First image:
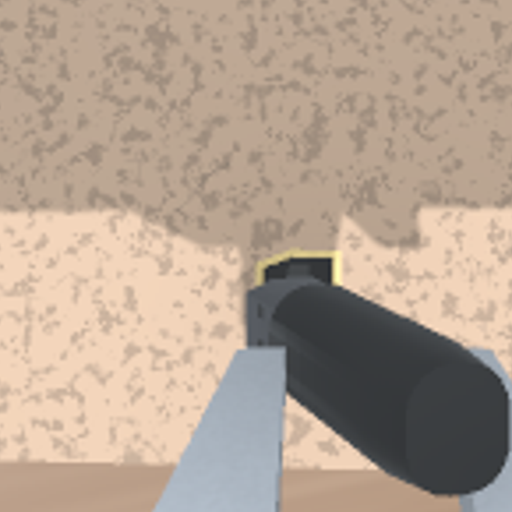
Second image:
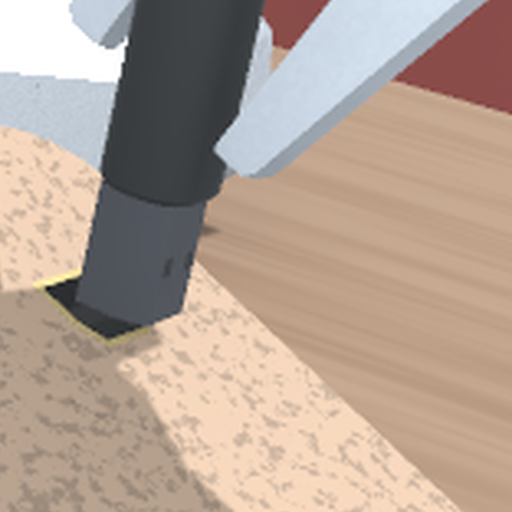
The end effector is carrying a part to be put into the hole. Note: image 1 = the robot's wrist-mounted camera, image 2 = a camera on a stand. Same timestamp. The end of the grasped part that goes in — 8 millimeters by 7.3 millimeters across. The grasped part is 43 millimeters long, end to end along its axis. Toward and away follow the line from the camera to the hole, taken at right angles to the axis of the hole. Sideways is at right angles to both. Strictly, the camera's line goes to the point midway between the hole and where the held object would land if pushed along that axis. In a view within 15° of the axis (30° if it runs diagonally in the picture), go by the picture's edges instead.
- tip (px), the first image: (277, 315)
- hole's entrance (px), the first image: (297, 295)
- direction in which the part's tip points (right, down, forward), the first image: [-0.35, 0.07, 0.93]
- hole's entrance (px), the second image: (96, 306)
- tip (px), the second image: (131, 307)
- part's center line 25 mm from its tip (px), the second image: (190, 46)
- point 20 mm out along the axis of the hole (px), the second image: (204, 138)
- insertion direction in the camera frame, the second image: [-0.44, 0.71, 0.55]
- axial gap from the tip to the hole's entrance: 1.3 mm
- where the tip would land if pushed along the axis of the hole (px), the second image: (124, 317)
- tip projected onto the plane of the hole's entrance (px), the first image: (277, 313)

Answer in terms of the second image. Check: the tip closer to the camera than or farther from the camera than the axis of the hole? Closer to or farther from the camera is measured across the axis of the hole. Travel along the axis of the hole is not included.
farther

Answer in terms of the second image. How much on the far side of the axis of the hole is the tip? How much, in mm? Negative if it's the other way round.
1.0

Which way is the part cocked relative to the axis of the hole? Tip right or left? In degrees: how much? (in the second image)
right, 19°

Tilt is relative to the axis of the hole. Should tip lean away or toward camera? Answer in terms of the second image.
away

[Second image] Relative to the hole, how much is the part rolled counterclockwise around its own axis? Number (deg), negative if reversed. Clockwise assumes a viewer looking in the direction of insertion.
2

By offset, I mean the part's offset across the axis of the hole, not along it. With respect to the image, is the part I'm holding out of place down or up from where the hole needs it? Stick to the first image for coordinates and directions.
down
